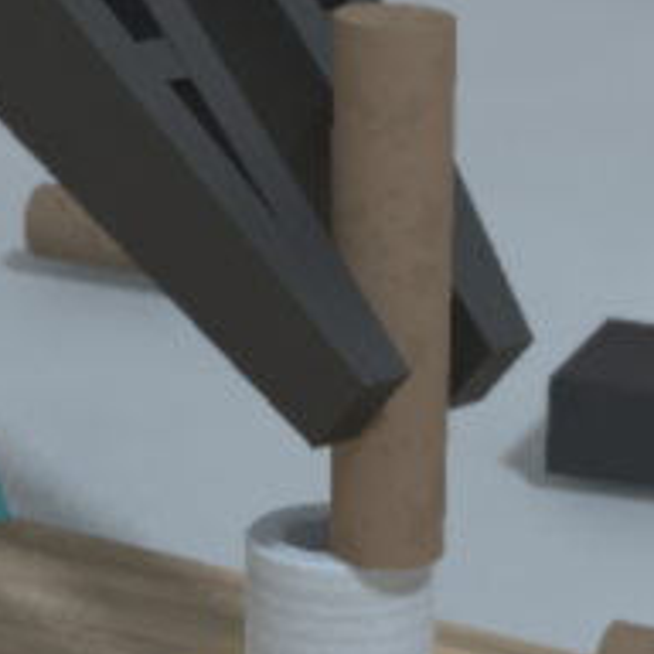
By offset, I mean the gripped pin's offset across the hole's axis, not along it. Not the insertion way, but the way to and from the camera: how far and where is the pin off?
3.7 mm too close to the camera

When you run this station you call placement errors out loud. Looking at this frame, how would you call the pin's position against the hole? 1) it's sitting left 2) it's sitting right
2

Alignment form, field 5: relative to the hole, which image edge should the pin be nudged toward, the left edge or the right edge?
Left edge
